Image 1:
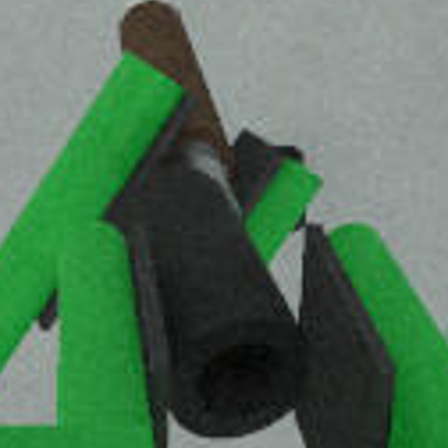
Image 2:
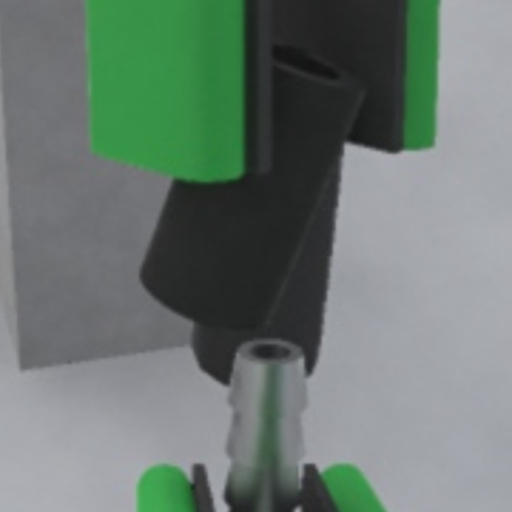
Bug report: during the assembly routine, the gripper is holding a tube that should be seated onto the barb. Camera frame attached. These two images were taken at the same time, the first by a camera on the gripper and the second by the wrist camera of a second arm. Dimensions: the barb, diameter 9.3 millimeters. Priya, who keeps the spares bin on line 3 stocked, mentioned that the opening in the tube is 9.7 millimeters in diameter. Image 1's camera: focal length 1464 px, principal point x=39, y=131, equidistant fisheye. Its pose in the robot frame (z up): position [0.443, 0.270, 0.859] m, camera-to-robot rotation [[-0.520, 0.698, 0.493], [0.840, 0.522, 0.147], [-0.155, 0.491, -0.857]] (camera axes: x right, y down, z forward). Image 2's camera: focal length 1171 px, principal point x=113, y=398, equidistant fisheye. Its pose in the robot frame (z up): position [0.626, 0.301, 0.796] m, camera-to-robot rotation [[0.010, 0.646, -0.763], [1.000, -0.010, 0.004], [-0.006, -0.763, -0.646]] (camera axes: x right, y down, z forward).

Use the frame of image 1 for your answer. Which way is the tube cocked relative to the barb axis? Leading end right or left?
Left
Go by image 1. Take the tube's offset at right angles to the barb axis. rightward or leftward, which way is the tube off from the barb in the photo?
leftward
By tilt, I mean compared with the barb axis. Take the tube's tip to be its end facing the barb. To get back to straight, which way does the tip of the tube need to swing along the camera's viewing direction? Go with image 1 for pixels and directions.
Away from the camera
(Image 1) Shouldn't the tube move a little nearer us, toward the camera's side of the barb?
No
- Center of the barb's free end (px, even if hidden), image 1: x=209, y=240
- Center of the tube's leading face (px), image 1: x=164, y=222
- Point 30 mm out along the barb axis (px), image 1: x=238, y=350
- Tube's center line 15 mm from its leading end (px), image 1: x=203, y=302
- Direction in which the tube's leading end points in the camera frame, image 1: [-0.20, -0.51, 0.84]
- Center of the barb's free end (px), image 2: x=270, y=351
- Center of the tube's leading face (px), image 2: x=204, y=296
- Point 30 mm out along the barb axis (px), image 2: x=280, y=80
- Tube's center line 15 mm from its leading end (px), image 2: x=253, y=172
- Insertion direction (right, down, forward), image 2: [0.01, 0.91, 0.42]
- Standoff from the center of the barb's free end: 6.2 mm
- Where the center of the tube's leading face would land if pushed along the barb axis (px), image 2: x=203, y=349
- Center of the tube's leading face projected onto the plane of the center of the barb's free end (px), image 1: x=160, y=203
